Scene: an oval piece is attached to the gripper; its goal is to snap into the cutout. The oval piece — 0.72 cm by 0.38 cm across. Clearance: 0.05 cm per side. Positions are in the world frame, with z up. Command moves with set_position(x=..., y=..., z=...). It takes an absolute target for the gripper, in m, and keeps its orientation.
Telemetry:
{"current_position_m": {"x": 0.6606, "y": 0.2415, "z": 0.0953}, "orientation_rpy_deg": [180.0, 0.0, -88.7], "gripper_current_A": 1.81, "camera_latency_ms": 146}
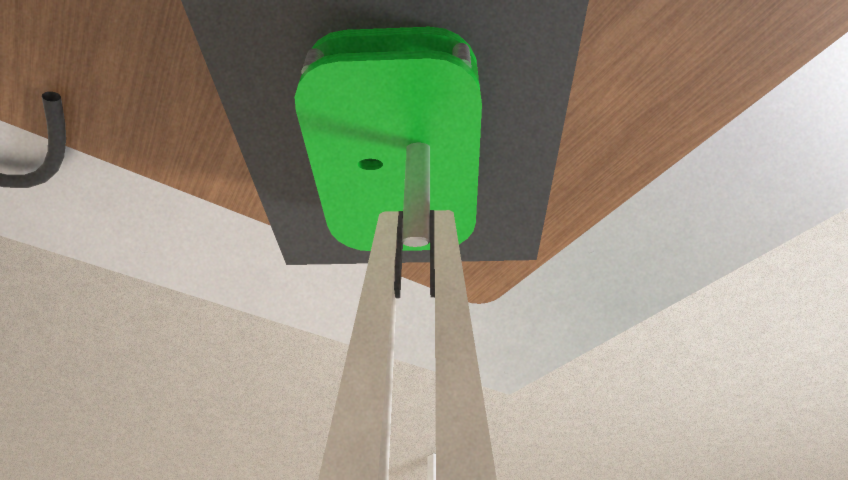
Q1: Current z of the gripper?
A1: 0.0953
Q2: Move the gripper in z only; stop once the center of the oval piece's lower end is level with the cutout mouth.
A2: set_position(x=0.6606, y=0.2415, z=0.0952)
